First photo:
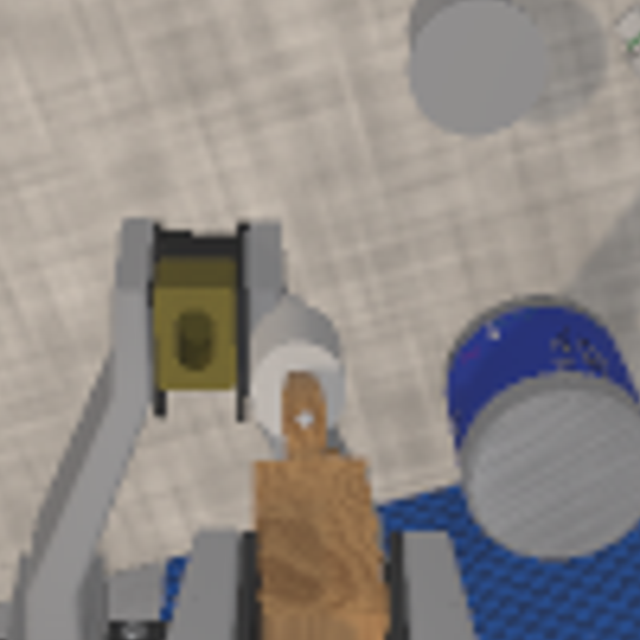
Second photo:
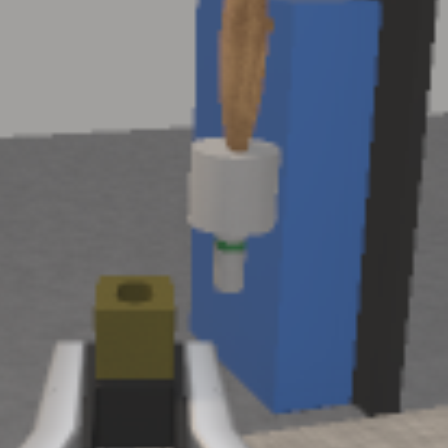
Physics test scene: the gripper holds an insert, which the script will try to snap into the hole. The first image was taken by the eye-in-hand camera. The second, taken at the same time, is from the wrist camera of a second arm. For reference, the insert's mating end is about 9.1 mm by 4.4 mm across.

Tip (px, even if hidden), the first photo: [292, 320]
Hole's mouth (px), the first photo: [195, 340]
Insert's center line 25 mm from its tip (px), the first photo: [299, 403]
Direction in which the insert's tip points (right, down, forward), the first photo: [-0.06, -0.55, 0.83]
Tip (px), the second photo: [227, 283]
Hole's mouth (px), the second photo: [134, 292]
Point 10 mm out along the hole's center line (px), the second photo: [134, 230]
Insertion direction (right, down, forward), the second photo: [0.00, 0.95, 0.32]
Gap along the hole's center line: 0.3 mm
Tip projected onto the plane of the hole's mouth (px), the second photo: [227, 285]
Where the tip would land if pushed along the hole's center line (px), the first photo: [292, 320]
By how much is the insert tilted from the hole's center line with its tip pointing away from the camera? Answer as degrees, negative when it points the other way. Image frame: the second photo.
1.7
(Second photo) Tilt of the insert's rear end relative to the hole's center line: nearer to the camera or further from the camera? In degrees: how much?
Nearer, 1.7 degrees
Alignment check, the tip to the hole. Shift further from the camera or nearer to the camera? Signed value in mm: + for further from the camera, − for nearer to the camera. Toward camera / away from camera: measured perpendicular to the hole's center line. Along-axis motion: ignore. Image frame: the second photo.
-4.1
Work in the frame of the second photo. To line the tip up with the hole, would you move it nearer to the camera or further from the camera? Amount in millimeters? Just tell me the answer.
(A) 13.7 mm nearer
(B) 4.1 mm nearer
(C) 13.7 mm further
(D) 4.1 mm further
B
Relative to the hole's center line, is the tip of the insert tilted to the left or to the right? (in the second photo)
Left
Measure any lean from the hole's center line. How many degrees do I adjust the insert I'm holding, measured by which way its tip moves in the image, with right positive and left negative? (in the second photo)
1.9°
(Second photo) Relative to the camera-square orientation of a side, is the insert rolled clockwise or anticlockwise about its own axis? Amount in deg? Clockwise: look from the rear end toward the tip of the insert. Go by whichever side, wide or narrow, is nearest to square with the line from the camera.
Unclear from this view: somewhere between 17.0 degrees clockwise and 18.0 degrees anticlockwise. I'd look again from closer, or from another side.
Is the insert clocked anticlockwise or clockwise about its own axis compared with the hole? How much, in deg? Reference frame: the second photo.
Hard to tell from this view: somewhere between 20.0 degrees clockwise and 8.0 degrees anticlockwise. I'd look again from closer, or from another side.
